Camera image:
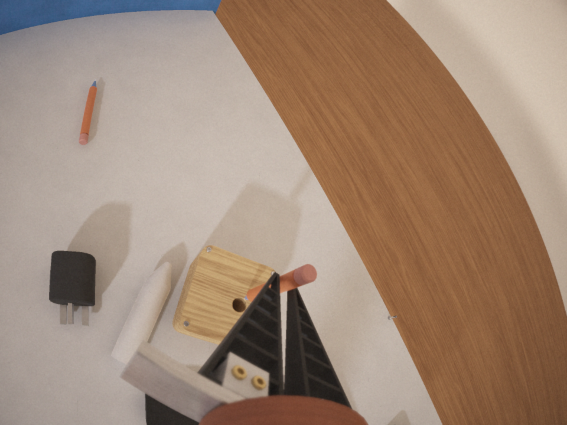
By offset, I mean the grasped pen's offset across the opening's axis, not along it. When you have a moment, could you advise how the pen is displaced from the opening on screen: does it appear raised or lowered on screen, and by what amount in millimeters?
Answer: Raised, 4 mm
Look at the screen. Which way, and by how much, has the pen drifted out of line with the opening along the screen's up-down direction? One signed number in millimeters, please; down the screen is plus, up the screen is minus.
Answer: -4 mm
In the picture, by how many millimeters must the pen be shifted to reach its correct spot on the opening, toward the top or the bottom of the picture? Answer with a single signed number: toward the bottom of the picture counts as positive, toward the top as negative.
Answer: +4 mm
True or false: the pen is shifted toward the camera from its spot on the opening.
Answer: False
